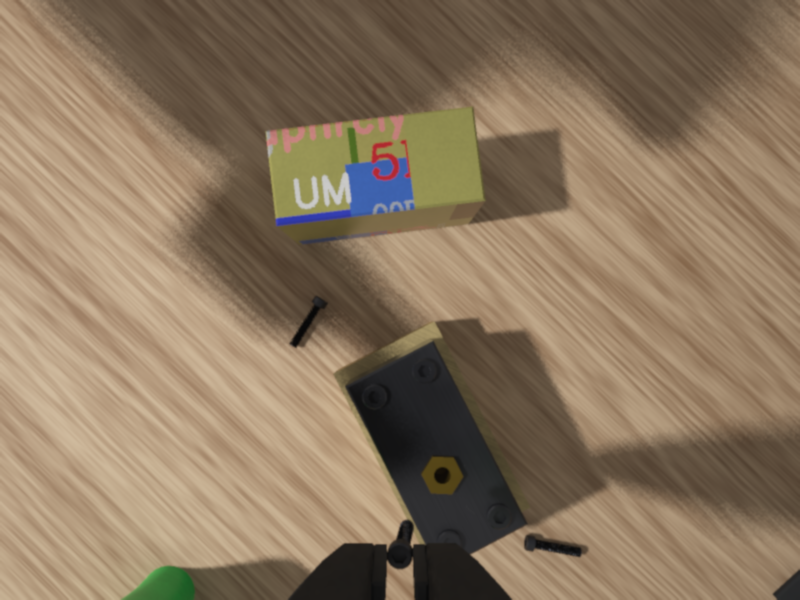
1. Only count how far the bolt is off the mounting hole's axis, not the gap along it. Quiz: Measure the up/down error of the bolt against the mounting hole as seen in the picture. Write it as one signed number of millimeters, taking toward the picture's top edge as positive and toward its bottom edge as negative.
-4.4 mm

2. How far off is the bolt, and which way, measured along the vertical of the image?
4.4 mm toward the bottom

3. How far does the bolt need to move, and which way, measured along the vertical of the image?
4.4 mm toward the top

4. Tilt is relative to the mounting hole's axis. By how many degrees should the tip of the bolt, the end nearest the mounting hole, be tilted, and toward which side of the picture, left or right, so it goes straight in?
5.9° to the left

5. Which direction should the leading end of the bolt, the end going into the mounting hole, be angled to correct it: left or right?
left

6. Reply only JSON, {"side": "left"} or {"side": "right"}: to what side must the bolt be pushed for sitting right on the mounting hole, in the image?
{"side": "right"}

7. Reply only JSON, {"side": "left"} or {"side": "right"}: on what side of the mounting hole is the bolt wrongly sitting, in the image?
{"side": "left"}
